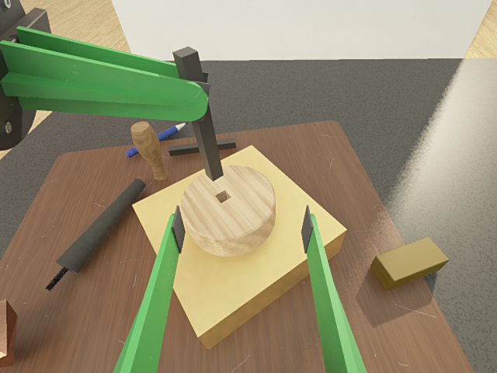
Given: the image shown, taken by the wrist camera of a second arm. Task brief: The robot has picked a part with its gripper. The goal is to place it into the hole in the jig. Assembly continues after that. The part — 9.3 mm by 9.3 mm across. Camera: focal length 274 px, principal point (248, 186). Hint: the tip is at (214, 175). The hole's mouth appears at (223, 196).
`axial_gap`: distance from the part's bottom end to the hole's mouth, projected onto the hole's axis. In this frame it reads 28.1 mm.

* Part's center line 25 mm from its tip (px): (208, 148)
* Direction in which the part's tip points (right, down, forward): [0.08, 0.66, 0.74]
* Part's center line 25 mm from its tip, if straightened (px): (208, 148)
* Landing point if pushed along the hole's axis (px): (220, 199)
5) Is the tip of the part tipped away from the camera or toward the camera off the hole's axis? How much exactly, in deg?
0°
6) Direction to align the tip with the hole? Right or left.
Right
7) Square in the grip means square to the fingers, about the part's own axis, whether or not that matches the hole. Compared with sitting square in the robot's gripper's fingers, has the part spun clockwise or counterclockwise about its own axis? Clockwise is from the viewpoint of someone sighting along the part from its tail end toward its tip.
Counterclockwise
